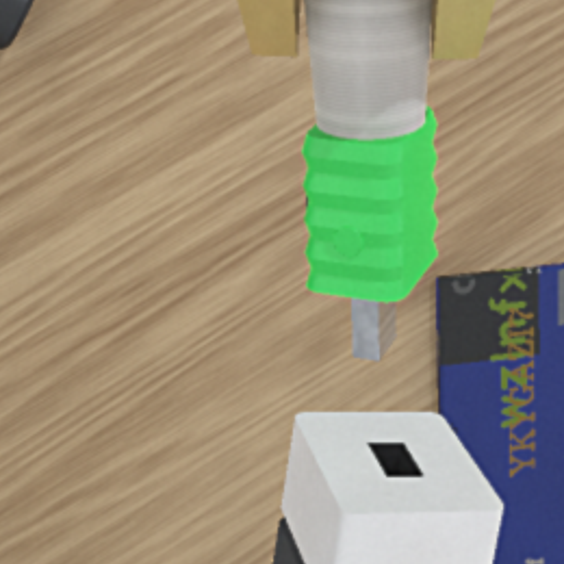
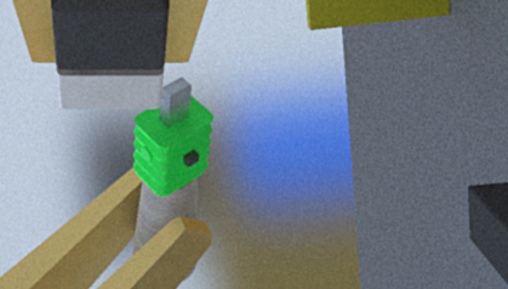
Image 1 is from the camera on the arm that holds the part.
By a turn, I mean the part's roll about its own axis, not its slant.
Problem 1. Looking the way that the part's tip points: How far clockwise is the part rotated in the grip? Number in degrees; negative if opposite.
20

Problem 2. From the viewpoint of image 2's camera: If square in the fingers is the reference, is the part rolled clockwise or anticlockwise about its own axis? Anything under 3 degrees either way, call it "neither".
anticlockwise

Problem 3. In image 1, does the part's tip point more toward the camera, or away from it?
away

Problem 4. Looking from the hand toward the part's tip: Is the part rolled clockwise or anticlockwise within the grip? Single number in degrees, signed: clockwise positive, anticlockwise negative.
20
